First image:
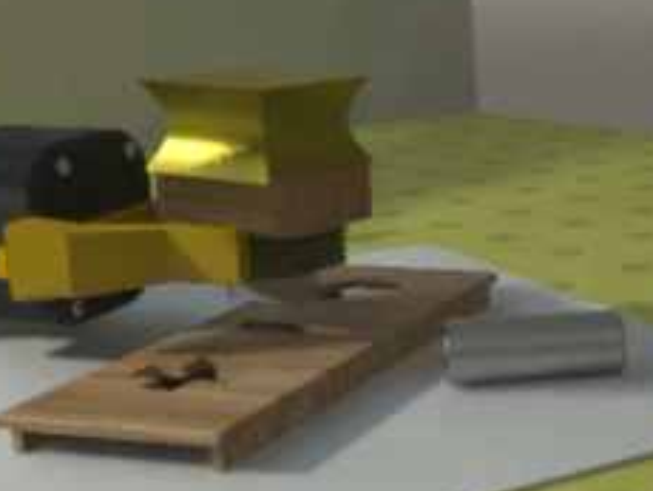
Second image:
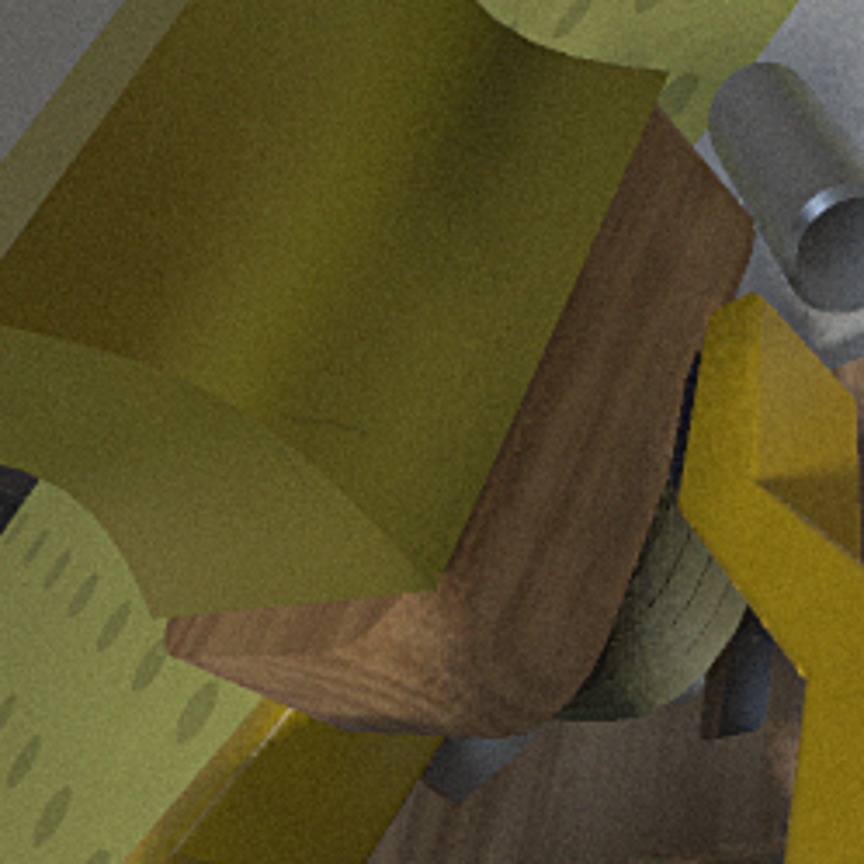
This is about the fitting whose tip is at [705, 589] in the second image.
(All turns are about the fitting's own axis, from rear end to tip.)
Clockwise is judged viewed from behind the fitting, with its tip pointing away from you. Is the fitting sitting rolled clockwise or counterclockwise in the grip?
clockwise

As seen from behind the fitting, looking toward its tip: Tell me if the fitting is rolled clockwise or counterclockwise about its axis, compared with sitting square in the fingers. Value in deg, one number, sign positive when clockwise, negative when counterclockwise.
14

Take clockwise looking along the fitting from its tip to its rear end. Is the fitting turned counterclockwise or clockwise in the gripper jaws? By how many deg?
counterclockwise, 14°
